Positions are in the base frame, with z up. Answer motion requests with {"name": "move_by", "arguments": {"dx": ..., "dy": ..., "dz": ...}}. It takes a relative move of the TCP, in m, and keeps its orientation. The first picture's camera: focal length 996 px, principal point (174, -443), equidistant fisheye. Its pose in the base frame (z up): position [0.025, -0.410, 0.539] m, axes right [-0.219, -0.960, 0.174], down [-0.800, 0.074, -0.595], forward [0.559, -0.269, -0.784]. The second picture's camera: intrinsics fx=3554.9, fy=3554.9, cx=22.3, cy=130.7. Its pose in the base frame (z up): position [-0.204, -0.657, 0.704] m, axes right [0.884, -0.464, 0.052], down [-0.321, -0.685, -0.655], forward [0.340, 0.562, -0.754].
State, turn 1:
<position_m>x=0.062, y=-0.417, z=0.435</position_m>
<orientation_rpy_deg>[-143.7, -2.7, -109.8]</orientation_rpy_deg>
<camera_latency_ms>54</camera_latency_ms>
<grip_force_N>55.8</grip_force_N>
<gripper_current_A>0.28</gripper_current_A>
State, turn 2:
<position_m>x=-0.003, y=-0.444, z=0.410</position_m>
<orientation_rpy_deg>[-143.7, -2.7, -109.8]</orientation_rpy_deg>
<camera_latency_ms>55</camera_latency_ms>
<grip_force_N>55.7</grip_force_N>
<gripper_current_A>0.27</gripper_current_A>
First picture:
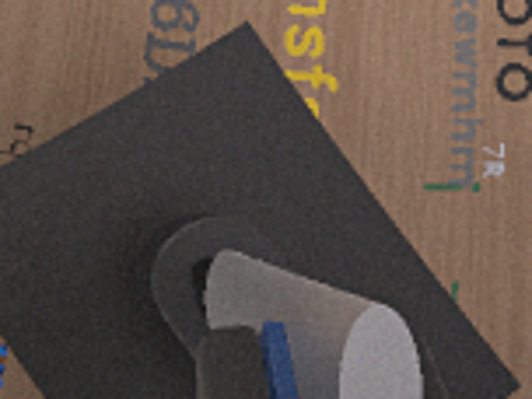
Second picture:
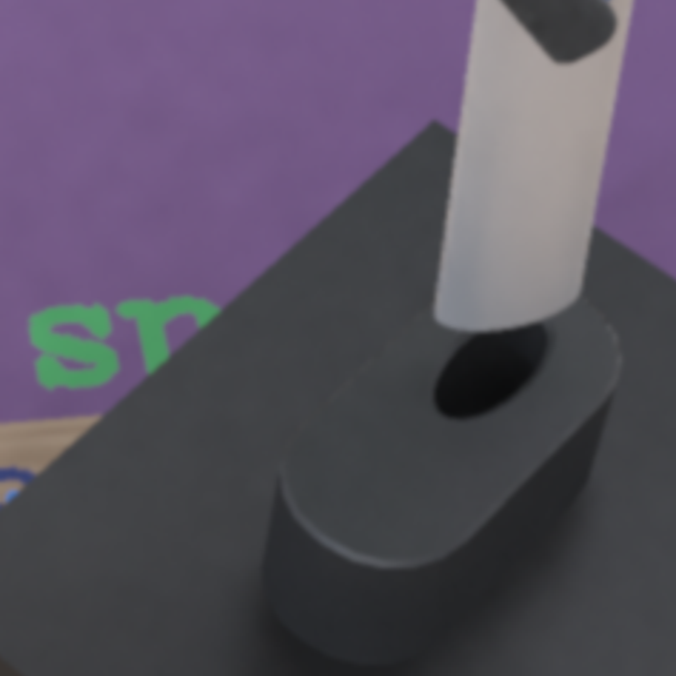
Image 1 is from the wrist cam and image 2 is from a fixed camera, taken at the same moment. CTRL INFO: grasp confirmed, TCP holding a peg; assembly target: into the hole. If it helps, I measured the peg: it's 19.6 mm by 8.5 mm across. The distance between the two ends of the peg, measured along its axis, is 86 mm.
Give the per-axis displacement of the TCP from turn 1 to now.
x=-0.065, y=-0.027, z=-0.025
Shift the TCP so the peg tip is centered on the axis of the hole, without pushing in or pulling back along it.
{"name": "move_by", "arguments": {"dx": -0.002, "dy": -0.002, "dz": 0.000}}
